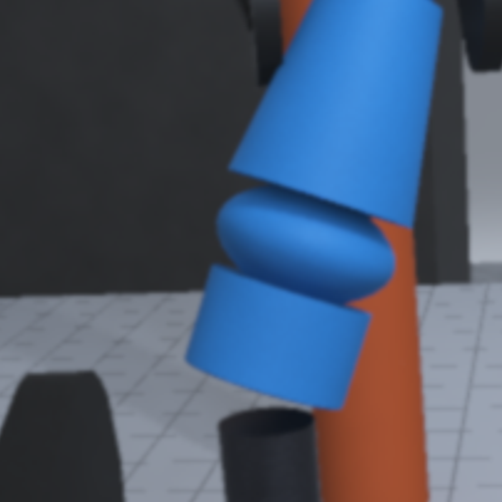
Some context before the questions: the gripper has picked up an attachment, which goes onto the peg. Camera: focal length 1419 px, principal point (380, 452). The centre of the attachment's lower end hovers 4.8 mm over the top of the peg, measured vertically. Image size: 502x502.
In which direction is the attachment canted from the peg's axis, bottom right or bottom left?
left

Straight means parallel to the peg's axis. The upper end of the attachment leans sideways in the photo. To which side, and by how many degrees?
Right, 22°

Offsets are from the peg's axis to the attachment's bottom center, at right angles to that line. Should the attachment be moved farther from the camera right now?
No

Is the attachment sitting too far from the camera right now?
Yes

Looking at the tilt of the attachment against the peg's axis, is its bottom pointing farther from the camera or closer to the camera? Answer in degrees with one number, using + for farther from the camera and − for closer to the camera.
-9

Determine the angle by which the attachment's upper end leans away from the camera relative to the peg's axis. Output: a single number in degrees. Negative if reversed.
9
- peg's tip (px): (266, 421)
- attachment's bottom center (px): (263, 384)
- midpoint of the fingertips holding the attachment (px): (382, 68)
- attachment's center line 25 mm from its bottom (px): (314, 218)
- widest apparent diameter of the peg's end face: 98 px
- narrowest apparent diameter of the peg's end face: 30 px
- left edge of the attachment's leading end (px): (183, 359)
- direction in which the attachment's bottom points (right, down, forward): [-0.30, 0.94, 0.13]
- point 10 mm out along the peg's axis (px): (260, 355)
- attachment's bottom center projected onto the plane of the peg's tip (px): (266, 415)
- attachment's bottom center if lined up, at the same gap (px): (263, 389)
